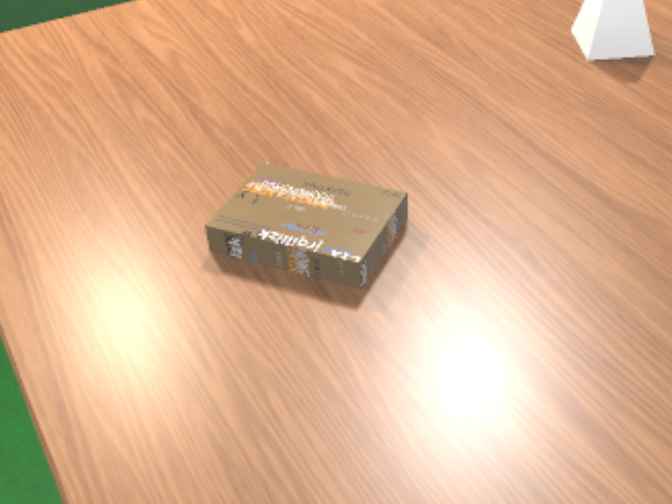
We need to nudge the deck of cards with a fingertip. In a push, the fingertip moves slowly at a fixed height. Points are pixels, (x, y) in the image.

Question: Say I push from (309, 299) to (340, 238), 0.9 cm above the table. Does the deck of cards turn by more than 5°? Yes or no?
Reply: Yes
